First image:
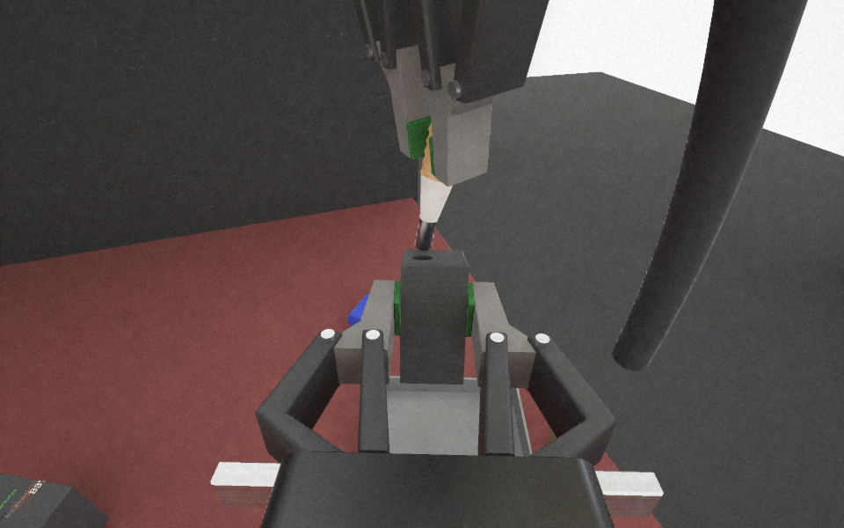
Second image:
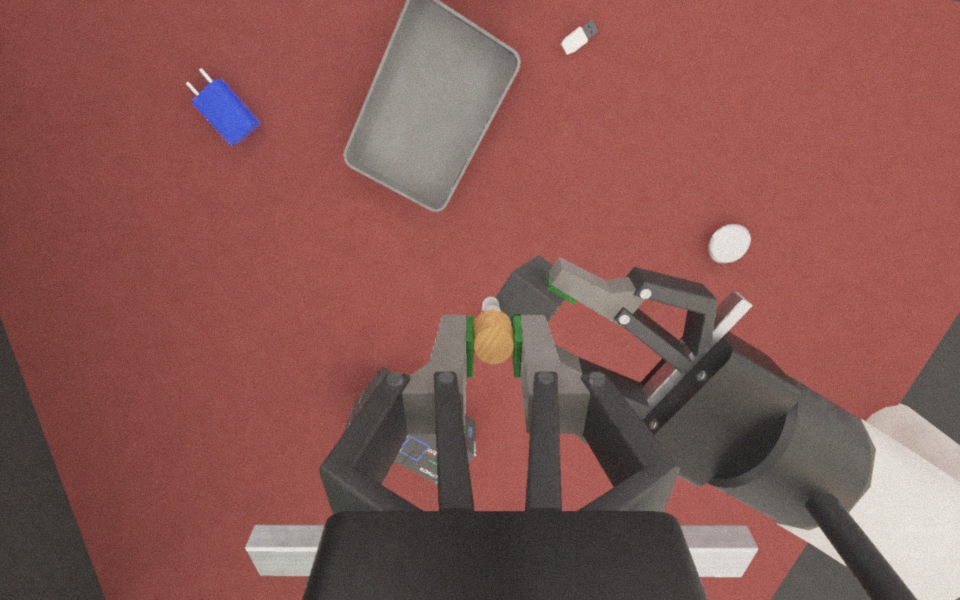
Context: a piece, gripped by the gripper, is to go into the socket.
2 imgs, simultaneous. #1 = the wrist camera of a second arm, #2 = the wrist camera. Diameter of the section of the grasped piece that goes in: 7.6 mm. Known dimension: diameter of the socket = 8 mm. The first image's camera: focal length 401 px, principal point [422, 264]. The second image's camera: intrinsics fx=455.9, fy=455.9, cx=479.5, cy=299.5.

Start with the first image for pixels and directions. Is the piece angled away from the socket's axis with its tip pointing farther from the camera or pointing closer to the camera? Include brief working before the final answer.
If it were straight, the piece would be seen about 78° from end-on
It's seen about 61° from end-on
Its rear end leans 78 - 61 = 17° closer to the camera, so its tip points farther from the camera
Answer: farther
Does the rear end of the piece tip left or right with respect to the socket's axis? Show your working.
Tip at [422, 246]
30 mm back along its center line: [436, 183]
If it were straight, that would be at [423, 177]
The difference has a component of 12.5 px right
At about 2.41 px/mm, that's 12.5 / 2.41 = 5.2 mm
Its rear end leans asin(5.2 / 30) = 10° that way, so its tip points left
Answer: right
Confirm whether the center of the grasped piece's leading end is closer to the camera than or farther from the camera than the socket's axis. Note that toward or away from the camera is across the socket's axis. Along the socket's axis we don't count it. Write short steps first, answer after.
The first image: tip at [422, 246], socket at [422, 257]
The second image: tip at [491, 304], socket at [518, 323]
Let g be the gap along the axis, d the offset away from the first image's camera, and s the offset to the right in the first image
s ≈ 0.0 mm
In the first image it looks 4.9 mm out along the axis: 0.97 g + 0.24 d = 4.9
In the second image it looks -14.8 mm across the axis (right is positive): -0.99 d - 0.14 s = -14.8
Solving: g = 1.4 mm, d = 14.9 mm
Answer: farther
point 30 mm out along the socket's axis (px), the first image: [423, 182]
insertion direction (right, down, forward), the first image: [-0.02, 0.97, 0.25]
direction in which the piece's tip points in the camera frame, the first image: [-0.19, 0.83, 0.52]
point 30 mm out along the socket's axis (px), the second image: [497, 344]
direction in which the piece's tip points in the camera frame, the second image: [0.01, -0.26, 0.97]
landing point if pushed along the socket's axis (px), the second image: [492, 303]
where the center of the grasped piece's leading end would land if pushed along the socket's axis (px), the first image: [422, 249]
